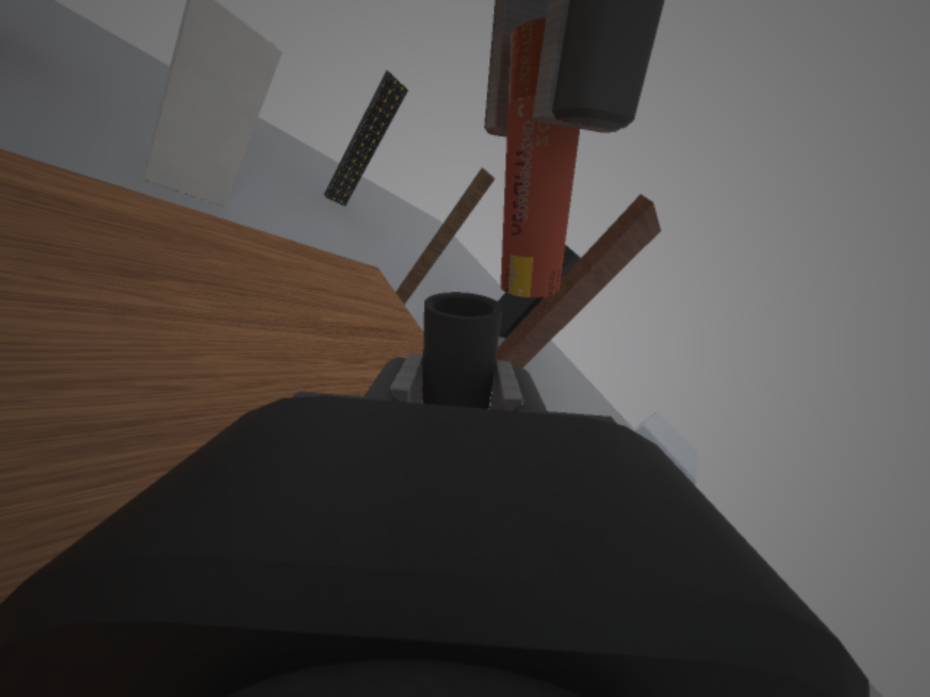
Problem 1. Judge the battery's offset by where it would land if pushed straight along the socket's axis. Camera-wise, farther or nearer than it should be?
Farther
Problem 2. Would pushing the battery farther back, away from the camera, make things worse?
Yes
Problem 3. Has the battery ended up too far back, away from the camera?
Yes
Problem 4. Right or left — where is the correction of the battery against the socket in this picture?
Left
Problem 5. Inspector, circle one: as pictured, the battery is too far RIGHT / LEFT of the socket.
Right
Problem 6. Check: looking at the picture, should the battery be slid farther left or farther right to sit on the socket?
Farther left
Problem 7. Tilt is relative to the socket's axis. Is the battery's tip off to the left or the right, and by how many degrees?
The right, 5°
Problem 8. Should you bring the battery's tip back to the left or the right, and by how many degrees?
The left, 5°
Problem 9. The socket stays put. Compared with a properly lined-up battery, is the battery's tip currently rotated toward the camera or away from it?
The tip is rotated 2° away from the camera.
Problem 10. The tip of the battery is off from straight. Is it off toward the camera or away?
away
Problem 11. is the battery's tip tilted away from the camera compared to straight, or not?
yes
